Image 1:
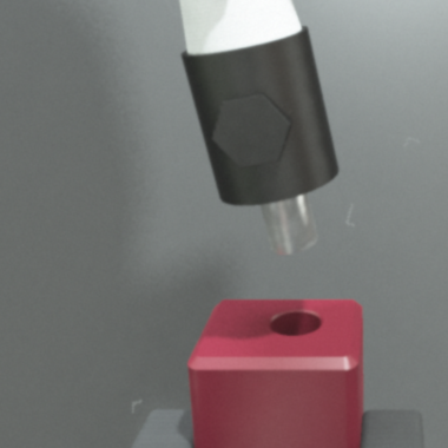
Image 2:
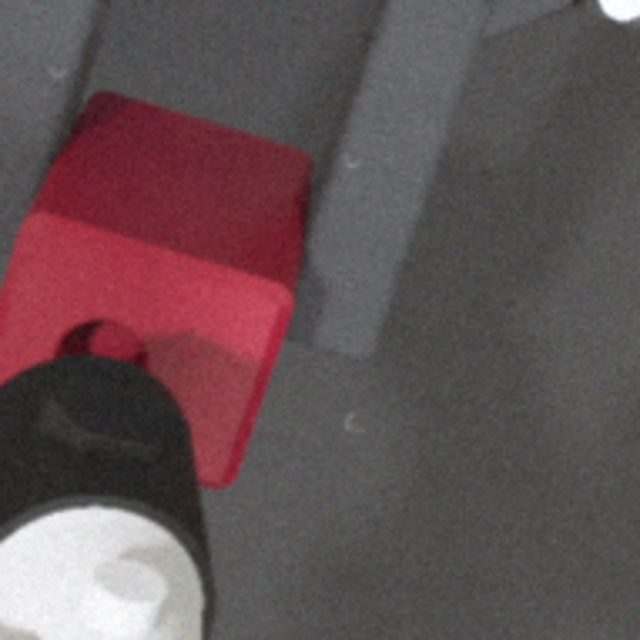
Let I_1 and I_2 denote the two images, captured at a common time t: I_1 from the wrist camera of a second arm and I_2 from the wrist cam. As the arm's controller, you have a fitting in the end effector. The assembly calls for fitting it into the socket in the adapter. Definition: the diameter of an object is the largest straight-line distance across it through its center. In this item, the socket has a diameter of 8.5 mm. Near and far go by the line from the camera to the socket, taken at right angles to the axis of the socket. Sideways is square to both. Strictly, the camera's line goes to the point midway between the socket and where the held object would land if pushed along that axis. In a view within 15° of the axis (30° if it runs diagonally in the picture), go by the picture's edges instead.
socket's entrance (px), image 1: (296,322)
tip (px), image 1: (295,244)
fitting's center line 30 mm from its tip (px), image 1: (248,56)
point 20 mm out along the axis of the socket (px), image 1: (291,209)
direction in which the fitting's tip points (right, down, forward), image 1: [0.19, 0.94, 0.28]
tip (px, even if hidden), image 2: (75,398)
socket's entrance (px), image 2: (100,364)
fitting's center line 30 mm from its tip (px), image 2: (84,593)
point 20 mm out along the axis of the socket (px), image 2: (63,465)
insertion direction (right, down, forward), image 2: [-0.01, -0.22, 0.98]
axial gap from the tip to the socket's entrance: 16 mm
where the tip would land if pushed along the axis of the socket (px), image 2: (103,324)
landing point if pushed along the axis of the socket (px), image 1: (298,334)

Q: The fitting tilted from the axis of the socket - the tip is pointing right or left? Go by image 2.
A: left

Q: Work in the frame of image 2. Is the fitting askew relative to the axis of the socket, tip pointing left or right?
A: left

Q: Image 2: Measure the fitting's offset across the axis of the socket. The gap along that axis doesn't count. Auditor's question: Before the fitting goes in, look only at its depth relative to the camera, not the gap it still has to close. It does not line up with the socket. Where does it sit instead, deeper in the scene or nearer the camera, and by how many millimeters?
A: Nearer the camera, 4 mm

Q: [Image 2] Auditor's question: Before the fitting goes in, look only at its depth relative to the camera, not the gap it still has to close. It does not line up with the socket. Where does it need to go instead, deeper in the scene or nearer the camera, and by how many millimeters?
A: Deeper in the scene, 4 mm
